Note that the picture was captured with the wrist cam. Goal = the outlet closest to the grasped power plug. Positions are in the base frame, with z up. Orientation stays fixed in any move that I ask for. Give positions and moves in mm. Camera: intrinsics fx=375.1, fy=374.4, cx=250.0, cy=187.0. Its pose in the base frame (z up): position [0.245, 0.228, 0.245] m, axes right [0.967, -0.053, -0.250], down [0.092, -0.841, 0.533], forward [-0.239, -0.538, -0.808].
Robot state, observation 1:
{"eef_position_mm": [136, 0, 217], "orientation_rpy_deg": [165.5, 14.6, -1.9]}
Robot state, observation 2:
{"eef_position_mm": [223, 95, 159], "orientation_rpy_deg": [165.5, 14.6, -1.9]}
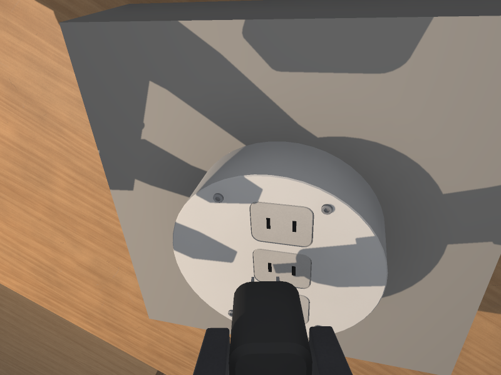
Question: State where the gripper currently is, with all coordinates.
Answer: [223, 95, 159]
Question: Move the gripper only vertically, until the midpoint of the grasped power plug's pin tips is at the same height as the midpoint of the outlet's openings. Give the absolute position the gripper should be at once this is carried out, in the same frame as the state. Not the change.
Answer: [223, 95, 150]
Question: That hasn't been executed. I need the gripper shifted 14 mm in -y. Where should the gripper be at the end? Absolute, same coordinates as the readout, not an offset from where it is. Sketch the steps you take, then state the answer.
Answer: Now at [223, 95, 159]
Move by [0, -14, 0]
x: 223 + 0 = 223
y: 95 - 14 = 81
z: 159 + 0 = 159
Final answer: [223, 81, 159]
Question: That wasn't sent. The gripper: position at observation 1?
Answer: [136, 0, 217]
